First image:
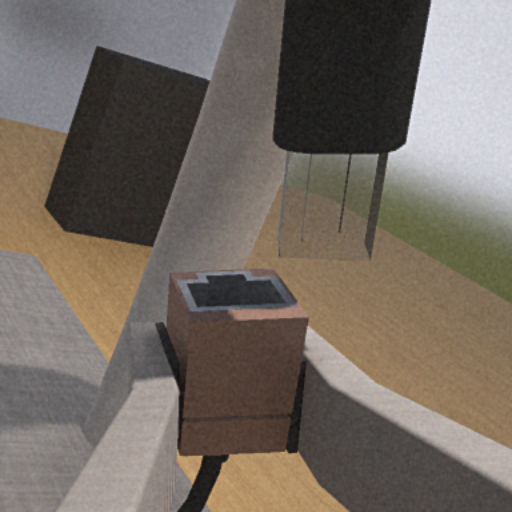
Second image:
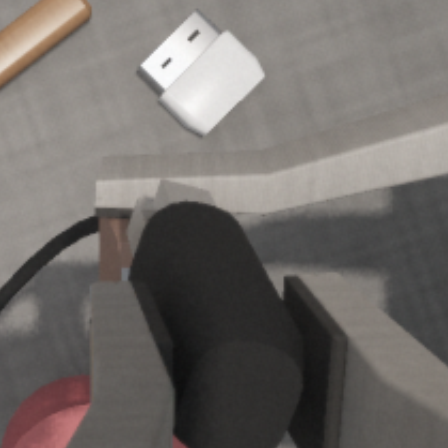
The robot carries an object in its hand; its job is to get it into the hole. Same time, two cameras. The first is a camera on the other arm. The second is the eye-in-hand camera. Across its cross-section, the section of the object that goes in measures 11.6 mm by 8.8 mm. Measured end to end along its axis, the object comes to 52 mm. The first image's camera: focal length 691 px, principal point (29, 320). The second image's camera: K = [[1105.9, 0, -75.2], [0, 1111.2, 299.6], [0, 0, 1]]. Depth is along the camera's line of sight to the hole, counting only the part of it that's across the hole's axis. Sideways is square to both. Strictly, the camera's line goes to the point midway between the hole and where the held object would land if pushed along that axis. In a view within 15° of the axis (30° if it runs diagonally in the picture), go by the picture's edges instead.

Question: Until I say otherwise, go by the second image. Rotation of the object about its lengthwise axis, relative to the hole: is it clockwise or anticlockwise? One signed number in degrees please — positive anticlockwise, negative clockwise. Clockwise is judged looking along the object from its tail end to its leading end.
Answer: -17
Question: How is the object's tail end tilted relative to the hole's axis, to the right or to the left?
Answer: left
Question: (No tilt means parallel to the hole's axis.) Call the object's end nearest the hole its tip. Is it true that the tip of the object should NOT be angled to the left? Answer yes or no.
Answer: no
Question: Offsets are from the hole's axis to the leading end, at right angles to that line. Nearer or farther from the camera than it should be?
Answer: nearer
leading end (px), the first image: (321, 251)
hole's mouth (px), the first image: (234, 293)
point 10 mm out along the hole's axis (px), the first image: (242, 227)
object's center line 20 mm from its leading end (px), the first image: (341, 103)
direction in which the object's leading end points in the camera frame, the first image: [0.06, 0.89, 0.45]
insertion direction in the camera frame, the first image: [0.05, 0.87, 0.50]
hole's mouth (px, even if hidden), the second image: (170, 292)
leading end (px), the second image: (171, 224)
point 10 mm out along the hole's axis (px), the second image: (183, 318)
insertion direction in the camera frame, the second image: [0.03, -0.36, 0.93]
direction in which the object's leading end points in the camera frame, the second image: [0.09, -0.38, 0.92]
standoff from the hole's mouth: 5 mm
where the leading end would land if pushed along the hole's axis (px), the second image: (164, 212)
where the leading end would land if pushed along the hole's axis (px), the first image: (315, 285)
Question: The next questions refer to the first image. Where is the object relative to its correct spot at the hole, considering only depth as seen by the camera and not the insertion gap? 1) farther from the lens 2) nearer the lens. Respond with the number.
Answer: 1
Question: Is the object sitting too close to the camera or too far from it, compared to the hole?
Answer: Too far
